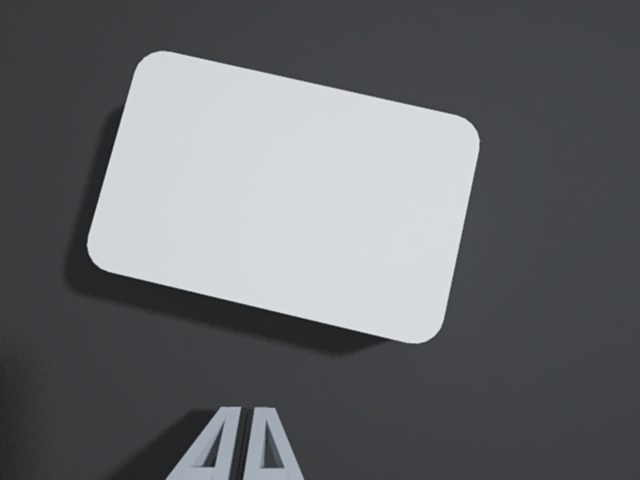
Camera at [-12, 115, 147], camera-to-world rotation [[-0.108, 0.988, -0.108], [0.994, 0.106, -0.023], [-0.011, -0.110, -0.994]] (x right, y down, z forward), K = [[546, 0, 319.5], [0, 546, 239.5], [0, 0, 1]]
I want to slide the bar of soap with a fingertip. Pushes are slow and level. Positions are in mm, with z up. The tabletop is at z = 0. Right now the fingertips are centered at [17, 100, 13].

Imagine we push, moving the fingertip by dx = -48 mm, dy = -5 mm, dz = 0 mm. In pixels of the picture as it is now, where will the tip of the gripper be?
[250, 214]

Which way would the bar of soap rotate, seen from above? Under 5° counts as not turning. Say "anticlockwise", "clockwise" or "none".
clockwise
